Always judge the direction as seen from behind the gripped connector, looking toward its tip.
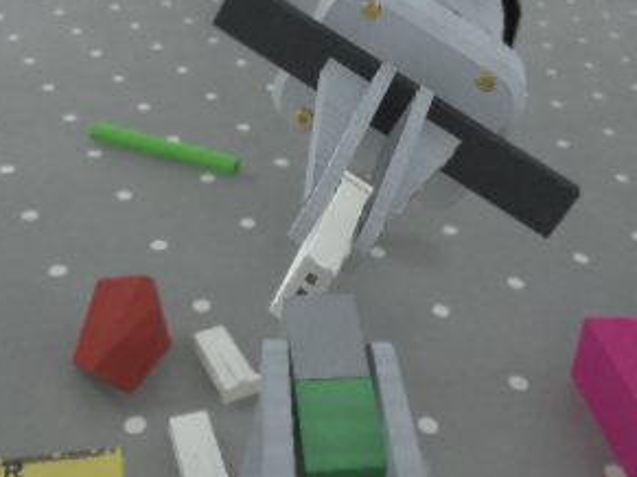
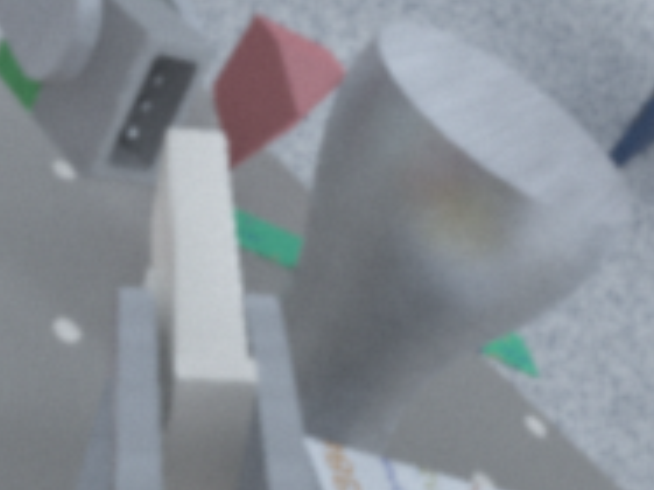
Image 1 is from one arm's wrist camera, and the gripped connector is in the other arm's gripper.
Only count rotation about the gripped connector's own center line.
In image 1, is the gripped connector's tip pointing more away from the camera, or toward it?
toward
